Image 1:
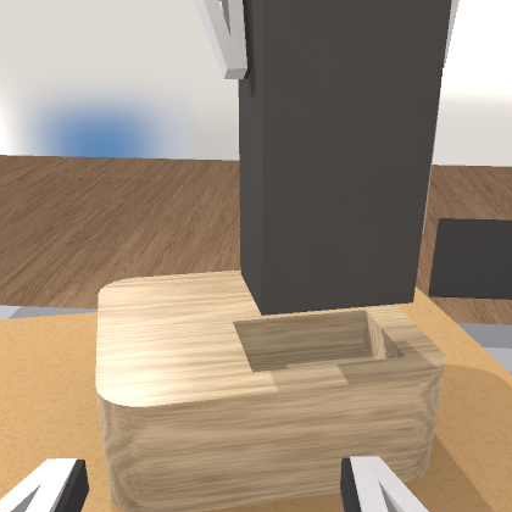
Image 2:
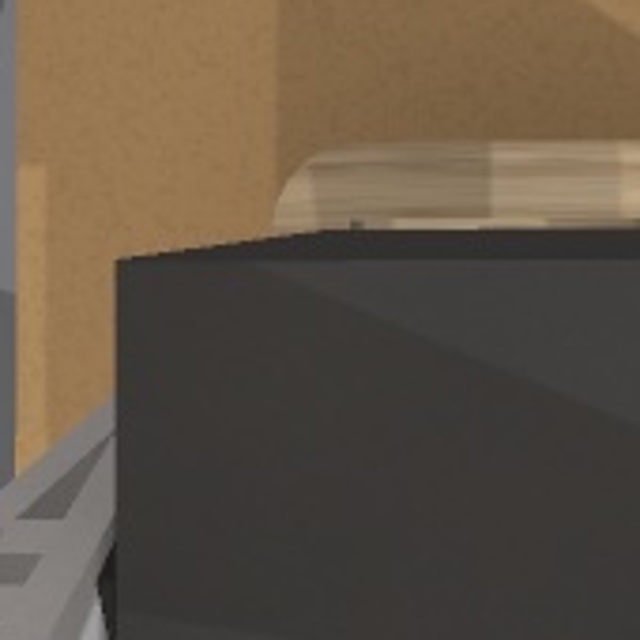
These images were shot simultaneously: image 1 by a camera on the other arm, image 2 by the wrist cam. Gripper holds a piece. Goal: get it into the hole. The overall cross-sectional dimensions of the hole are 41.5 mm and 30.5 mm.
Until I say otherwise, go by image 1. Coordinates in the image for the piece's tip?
(322, 287)
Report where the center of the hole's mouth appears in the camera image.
(314, 338)
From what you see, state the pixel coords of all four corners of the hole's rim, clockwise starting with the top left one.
(232, 321), (366, 309), (405, 356), (252, 372)
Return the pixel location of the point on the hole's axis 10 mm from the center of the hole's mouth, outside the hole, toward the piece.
(316, 305)
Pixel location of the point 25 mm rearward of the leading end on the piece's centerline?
(327, 195)
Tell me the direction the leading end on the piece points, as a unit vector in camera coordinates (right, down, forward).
[-0.01, 0.88, 0.47]
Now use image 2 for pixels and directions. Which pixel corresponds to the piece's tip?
(484, 343)
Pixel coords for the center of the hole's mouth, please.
(501, 329)
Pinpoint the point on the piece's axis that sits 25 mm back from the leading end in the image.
(473, 372)
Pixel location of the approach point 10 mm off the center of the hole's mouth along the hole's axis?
(498, 337)
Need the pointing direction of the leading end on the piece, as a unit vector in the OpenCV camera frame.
[0.00, 0.02, 1.00]
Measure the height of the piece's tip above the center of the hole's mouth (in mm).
15.1
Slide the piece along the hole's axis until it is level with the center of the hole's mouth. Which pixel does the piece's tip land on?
(490, 330)
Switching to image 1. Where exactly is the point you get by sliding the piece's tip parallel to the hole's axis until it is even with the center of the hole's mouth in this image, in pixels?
(319, 337)
